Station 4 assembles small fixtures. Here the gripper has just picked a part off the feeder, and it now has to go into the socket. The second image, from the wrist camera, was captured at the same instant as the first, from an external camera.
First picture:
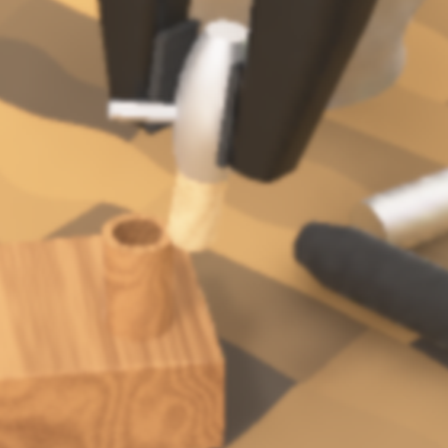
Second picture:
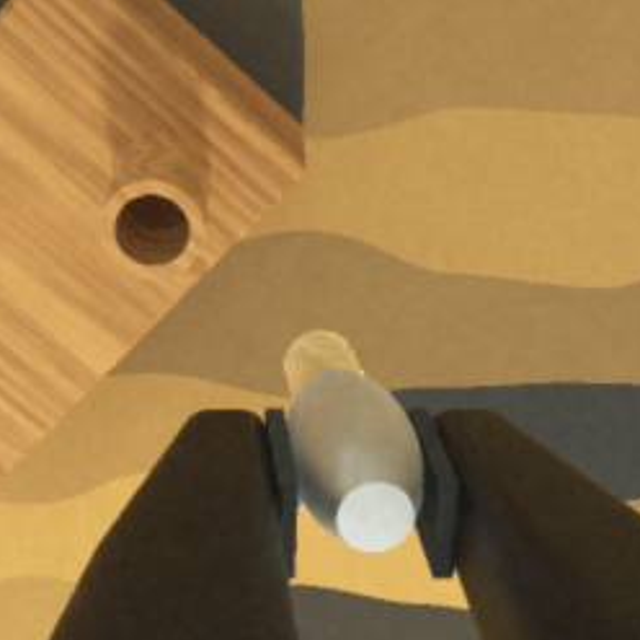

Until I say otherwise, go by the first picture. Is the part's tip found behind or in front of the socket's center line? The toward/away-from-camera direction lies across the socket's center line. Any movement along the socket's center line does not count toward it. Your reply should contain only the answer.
In front

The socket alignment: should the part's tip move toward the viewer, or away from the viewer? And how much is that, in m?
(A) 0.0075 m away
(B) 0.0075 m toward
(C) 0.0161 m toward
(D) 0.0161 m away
D

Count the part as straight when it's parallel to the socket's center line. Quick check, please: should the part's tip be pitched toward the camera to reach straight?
No

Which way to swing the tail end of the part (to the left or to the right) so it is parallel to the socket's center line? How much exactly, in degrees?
8° left
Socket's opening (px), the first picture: [137, 232]
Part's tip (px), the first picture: [190, 240]
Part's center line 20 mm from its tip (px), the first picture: [214, 108]
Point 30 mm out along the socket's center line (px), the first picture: [136, 45]
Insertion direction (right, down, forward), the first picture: [0.10, 0.86, 0.50]
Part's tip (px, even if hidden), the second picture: [317, 359]
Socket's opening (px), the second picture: [152, 230]
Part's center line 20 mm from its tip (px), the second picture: [351, 451]
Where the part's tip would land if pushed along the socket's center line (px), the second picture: [314, 313]
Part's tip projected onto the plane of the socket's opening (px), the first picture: [189, 300]

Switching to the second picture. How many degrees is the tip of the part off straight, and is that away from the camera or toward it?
7°, away from the camera

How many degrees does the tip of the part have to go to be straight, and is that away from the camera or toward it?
7°, toward the camera
